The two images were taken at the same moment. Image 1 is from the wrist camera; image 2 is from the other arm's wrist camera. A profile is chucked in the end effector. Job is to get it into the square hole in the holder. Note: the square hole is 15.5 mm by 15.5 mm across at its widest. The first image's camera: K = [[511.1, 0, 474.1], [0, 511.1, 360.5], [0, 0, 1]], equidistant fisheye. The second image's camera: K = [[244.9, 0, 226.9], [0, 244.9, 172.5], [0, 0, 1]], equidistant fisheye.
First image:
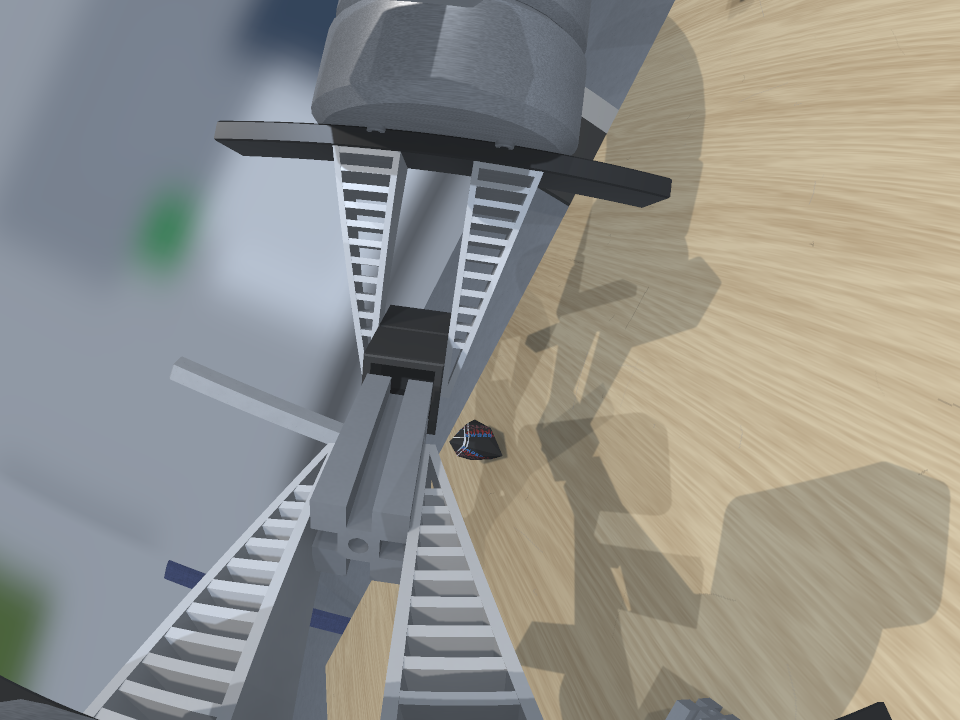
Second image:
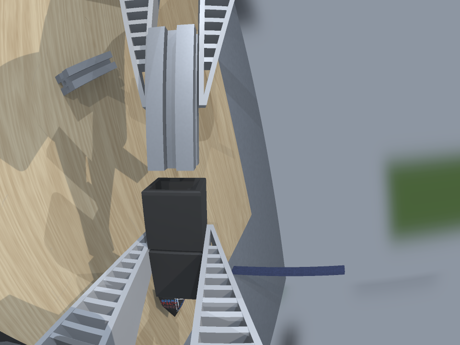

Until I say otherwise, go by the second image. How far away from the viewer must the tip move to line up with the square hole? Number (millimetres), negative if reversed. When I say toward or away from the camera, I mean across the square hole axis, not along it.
0
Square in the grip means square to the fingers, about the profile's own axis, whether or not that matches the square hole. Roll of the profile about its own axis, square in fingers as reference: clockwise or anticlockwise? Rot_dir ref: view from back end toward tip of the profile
Clockwise
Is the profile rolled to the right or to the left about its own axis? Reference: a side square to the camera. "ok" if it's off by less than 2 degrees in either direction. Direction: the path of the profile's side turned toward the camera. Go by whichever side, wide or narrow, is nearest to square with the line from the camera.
Left
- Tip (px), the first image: [397, 407]
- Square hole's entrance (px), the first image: [400, 396]
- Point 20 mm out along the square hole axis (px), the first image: [387, 438]
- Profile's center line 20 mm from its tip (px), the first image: [383, 454]
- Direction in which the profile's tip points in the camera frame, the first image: [0.00, -0.38, 0.93]
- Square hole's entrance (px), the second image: [176, 183]
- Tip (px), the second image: [175, 166]
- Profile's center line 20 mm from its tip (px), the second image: [174, 107]
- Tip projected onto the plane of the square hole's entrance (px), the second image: [175, 183]
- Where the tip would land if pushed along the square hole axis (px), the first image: [400, 395]
